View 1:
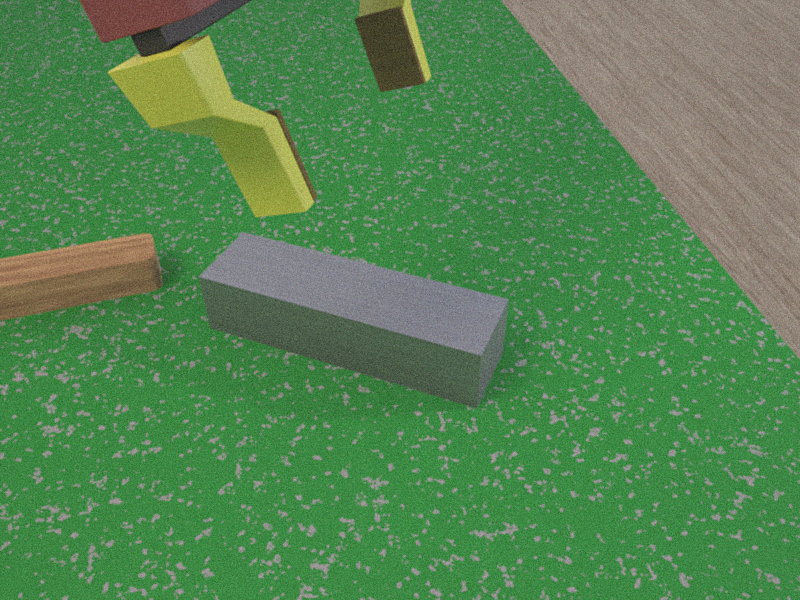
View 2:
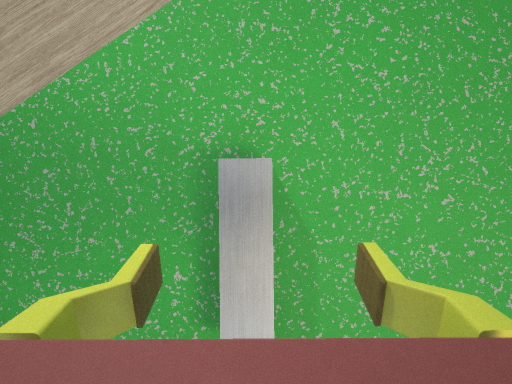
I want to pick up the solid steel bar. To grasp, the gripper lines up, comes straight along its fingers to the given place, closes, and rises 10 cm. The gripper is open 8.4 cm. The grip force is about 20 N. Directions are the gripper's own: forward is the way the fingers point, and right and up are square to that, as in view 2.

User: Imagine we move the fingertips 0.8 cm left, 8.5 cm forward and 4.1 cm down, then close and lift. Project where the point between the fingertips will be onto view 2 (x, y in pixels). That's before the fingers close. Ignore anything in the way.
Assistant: (246, 249)

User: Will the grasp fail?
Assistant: No
